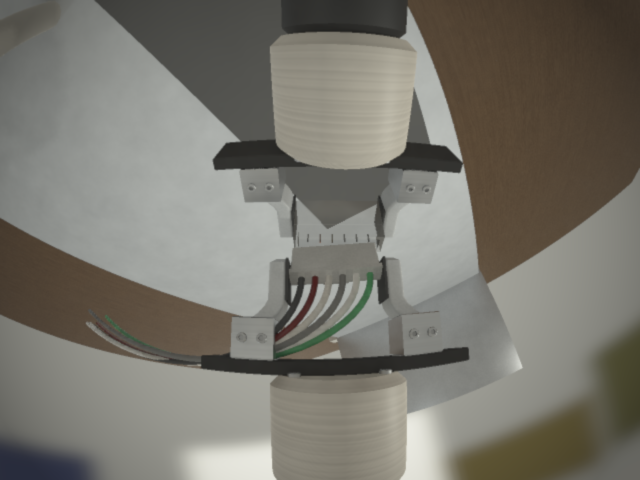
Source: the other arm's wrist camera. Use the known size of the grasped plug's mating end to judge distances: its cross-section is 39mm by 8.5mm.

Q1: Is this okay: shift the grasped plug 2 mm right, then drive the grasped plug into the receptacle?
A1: Not yet. Swing the grasped plug's back end 11.9° to the far side, pivoting on its leading end. Turn it 4.5° clockwise, as seen from its back end. Then make that move, and guide it straight in.
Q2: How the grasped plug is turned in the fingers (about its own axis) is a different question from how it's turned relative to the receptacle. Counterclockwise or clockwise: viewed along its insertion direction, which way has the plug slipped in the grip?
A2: It has slipped counterclockwise in the grip.
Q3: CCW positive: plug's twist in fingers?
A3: +4.5°
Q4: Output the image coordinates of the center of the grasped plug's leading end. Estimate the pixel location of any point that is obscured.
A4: (333, 251)
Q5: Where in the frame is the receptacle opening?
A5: (338, 244)
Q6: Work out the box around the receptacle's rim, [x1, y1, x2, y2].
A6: [297, 239, 380, 250]
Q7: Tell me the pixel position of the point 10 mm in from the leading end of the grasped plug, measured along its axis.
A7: (335, 266)
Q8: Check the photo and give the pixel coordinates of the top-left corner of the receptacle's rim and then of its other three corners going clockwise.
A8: (297, 239), (380, 239), (377, 250), (298, 250)
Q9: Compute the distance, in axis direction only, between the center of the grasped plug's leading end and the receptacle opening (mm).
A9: 3 mm
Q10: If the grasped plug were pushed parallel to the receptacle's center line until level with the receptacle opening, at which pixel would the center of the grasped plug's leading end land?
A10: (333, 245)
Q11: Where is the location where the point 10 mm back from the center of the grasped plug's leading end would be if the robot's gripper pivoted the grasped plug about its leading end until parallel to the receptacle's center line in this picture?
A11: (334, 269)
